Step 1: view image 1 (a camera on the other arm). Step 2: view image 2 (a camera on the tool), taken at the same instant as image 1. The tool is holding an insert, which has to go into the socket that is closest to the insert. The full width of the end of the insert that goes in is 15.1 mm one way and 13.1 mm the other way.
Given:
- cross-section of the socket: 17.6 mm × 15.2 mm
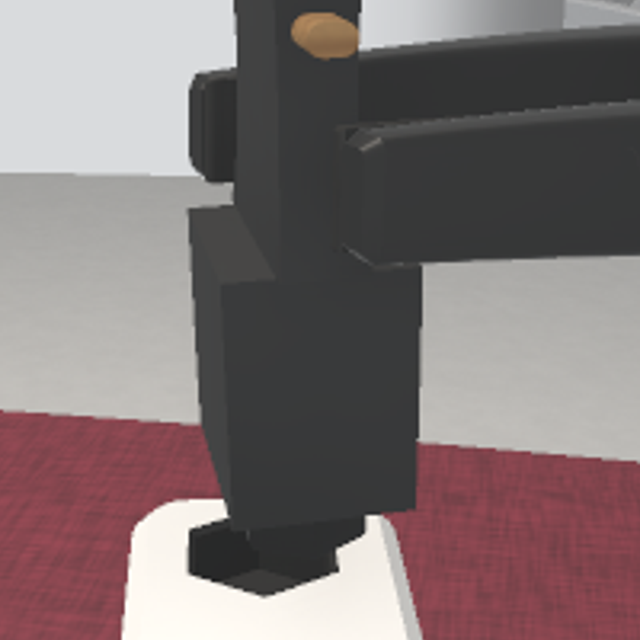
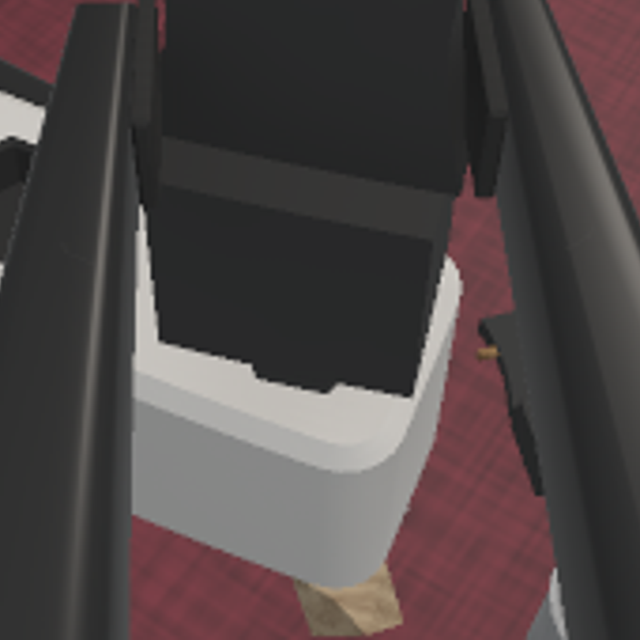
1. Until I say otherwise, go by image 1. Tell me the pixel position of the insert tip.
[301, 526]
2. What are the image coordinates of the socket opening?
[261, 550]
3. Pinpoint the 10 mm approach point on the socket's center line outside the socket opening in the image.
[262, 472]
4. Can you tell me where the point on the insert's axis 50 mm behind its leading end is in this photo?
[292, 82]
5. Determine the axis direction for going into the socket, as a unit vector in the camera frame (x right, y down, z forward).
[-0.01, 0.86, 0.50]
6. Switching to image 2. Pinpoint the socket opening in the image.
[312, 313]
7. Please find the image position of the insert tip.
[306, 339]
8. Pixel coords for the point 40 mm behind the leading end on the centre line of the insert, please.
[312, 85]
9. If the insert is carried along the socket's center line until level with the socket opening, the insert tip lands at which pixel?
[306, 350]
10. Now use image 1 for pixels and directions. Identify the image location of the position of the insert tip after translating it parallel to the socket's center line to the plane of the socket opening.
[301, 544]
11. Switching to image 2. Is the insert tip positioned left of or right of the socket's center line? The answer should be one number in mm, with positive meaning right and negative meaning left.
-0.6
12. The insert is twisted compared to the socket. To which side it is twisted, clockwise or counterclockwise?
Counterclockwise
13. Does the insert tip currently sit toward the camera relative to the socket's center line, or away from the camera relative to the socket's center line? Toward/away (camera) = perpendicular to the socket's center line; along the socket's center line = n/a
Toward
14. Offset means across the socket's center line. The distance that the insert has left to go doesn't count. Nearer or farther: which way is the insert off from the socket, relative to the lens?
Nearer
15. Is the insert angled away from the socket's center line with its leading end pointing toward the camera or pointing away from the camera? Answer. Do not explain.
Toward
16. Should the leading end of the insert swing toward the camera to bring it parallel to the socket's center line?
No
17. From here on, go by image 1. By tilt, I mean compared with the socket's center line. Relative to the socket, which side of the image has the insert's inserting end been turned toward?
Right
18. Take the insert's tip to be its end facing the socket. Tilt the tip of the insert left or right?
Left
